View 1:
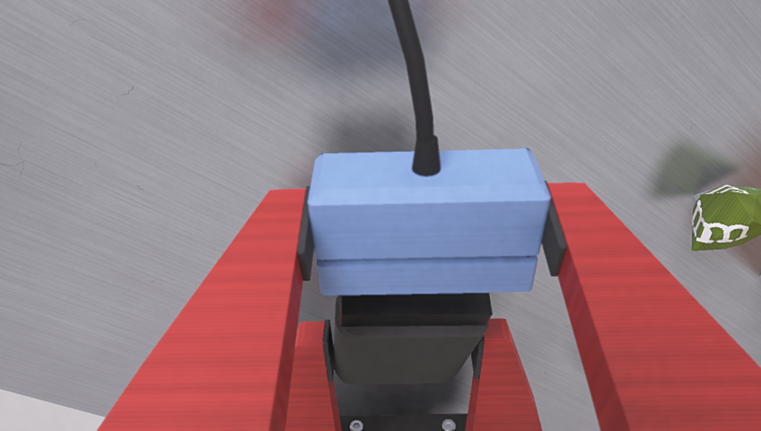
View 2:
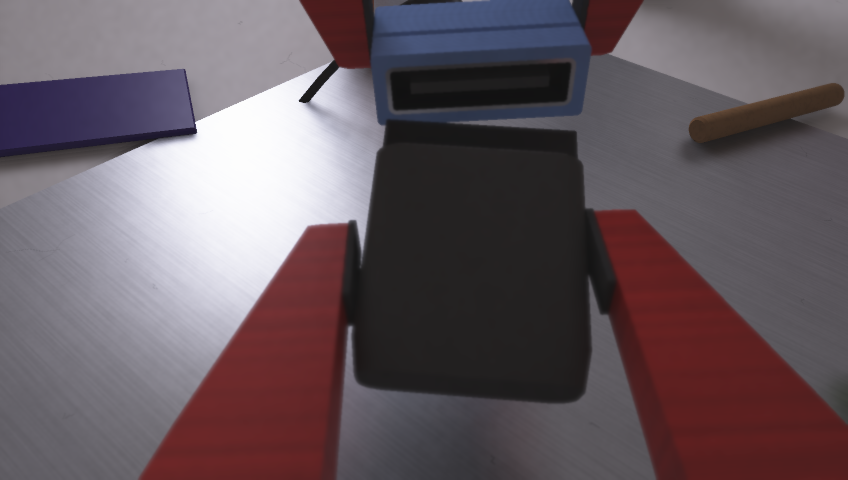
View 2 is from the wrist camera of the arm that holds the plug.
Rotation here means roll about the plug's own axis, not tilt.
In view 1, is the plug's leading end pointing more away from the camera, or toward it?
Toward
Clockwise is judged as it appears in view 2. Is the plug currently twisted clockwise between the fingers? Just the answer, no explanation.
Yes
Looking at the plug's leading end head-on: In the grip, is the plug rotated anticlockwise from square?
Yes
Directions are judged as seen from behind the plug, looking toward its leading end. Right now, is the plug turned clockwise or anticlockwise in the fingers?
Clockwise
